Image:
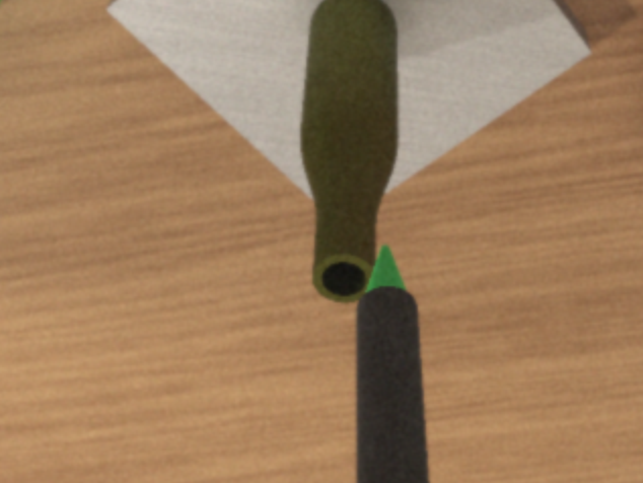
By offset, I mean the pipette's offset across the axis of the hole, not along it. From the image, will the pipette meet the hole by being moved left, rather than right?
Yes
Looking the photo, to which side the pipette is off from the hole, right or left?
Right
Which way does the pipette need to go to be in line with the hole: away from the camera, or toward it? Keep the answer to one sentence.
It needs to go away from the camera.
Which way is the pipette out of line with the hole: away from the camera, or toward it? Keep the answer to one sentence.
It is out of line toward the camera.
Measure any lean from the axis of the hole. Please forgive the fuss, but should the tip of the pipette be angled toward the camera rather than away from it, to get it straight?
Yes
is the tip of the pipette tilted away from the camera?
yes
